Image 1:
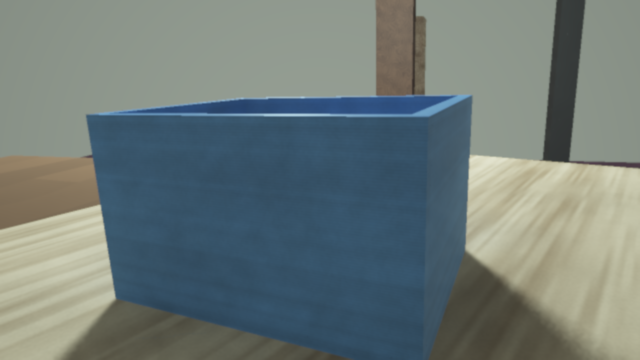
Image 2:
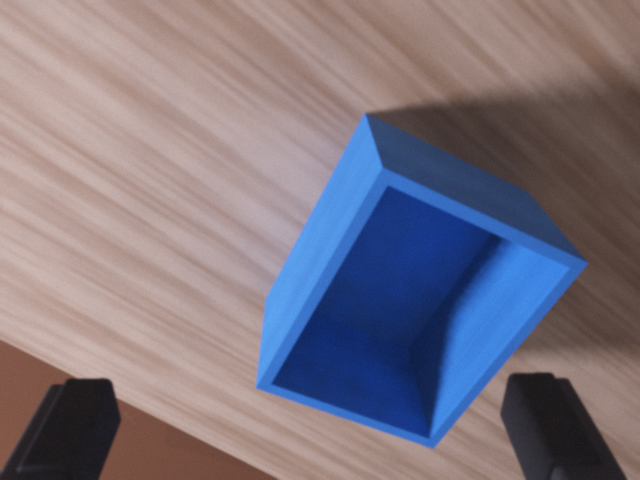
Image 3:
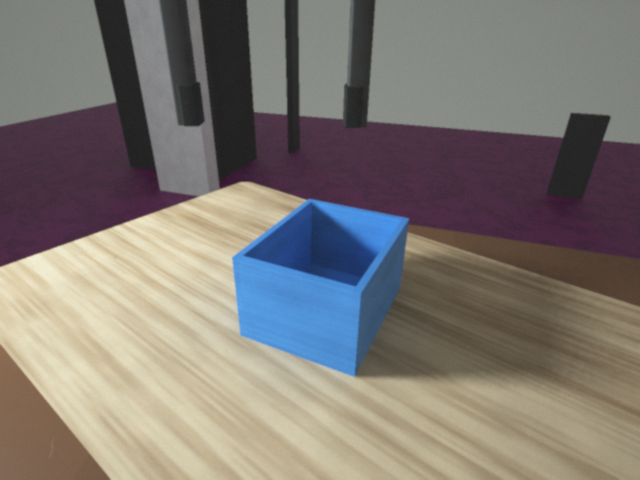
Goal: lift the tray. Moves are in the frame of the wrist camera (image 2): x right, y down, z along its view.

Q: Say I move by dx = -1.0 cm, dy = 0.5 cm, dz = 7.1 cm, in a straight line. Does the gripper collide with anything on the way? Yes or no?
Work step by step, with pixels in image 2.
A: Path of the gripper's tip: [311, 397] to [284, 351]
Height above the table: 11.3 cm to 5.3 cm
Nothing is in the way.
Answer: No

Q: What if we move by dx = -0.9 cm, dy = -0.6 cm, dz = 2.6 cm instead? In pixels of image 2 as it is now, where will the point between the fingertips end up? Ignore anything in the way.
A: [280, 346]
